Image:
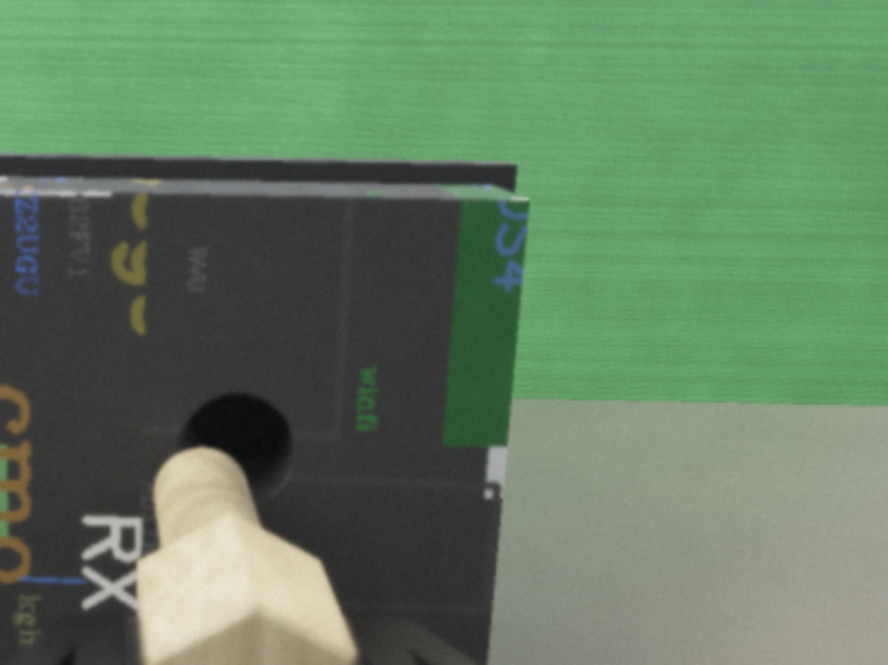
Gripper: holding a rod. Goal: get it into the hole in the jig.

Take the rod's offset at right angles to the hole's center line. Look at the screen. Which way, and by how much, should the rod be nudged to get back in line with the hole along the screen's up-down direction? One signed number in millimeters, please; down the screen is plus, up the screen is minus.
-4.1 mm
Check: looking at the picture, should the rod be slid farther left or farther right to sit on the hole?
Farther right
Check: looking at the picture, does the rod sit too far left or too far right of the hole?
Too far left
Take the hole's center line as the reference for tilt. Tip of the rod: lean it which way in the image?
Right
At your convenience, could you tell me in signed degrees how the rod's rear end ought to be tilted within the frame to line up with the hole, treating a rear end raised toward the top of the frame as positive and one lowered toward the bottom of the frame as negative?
+5.2°
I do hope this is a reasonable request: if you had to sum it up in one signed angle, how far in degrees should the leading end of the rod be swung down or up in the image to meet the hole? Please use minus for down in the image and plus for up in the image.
-5.2°
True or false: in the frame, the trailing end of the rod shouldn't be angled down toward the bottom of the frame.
True
